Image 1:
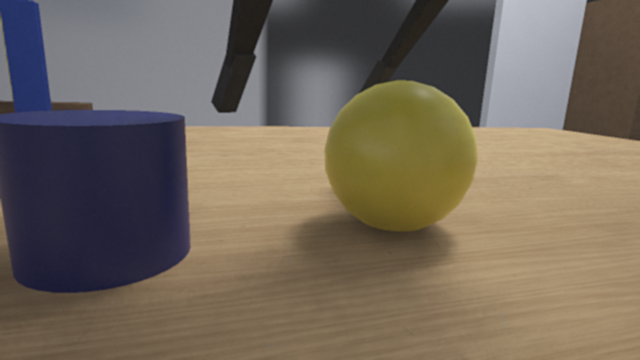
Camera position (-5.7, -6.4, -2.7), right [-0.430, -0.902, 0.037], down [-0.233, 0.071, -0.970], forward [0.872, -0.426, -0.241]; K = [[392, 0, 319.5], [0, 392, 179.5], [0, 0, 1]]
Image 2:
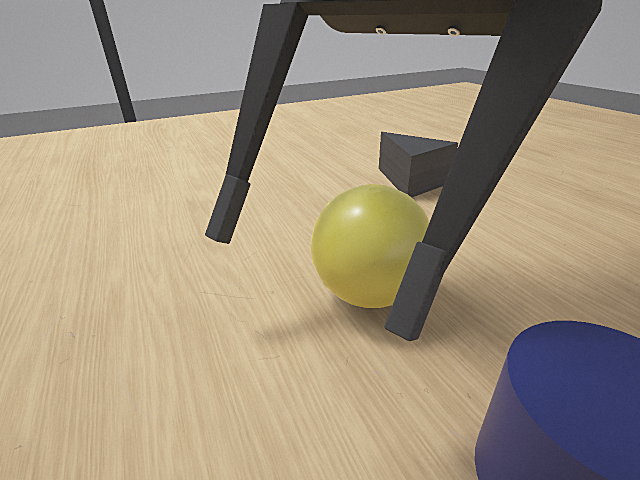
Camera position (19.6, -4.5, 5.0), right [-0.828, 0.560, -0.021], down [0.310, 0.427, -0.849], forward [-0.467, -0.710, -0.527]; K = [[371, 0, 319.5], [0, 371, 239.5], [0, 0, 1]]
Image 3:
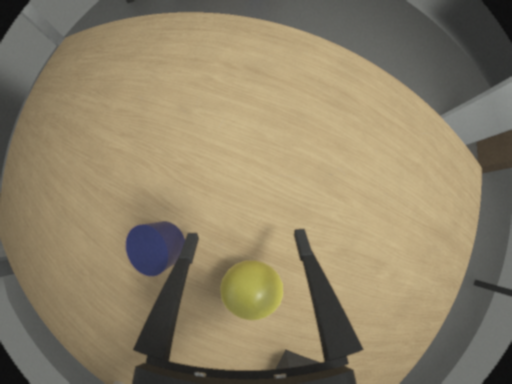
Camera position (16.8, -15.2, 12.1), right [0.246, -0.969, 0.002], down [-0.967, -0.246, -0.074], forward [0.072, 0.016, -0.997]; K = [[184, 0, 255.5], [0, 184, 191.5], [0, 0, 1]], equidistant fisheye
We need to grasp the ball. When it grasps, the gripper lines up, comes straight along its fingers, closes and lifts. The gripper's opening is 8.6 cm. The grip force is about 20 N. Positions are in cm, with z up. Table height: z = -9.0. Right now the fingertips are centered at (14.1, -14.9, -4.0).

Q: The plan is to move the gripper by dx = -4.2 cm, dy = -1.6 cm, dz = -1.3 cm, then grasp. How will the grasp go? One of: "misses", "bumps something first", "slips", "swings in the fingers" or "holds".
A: holds

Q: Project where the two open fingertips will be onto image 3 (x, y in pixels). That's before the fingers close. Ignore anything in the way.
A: (209, 276) and (294, 273)

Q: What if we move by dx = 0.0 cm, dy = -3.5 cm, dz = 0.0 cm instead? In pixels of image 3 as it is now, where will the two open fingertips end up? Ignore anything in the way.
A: (234, 246) and (328, 239)

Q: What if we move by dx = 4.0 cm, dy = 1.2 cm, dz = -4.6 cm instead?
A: (209, 192) and (284, 189)

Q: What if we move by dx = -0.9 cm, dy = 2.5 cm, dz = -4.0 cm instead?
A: (187, 231) and (262, 229)

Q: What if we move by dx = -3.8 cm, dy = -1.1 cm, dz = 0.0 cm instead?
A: (202, 276) and (294, 274)

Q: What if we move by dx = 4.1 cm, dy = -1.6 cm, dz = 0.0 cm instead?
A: (225, 197) and (320, 192)
